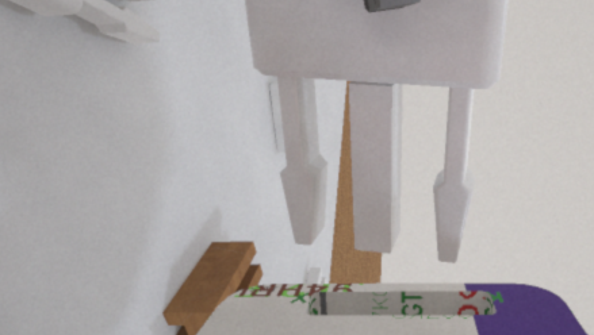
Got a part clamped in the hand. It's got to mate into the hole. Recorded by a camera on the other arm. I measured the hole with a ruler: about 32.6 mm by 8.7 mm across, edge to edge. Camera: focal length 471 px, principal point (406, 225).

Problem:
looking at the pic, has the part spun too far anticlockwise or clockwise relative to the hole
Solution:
clockwise
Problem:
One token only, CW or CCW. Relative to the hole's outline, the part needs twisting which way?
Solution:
CCW
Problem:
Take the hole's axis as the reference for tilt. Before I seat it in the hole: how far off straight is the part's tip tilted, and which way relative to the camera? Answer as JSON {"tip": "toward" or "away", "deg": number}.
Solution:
{"tip": "away", "deg": 10}
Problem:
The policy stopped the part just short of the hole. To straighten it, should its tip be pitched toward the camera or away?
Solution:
Its tip should be pitched toward the camera.
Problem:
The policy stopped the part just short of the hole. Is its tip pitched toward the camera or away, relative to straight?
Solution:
Its tip is pitched away from the camera.
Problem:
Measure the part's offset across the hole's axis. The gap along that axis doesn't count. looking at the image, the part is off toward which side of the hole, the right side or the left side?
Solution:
the left side
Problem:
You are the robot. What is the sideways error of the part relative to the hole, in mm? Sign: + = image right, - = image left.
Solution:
-4 mm
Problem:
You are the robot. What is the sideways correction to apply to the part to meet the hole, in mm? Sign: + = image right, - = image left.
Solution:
+4 mm
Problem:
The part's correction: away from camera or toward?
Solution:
Toward the camera.
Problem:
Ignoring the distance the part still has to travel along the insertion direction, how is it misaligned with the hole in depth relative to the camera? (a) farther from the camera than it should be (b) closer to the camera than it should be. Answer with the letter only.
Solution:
a
